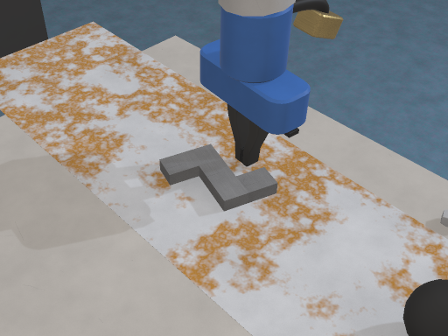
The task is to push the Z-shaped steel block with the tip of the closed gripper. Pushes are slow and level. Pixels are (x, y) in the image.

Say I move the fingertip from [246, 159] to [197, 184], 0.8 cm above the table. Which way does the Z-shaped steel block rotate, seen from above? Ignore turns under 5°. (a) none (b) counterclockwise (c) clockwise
b
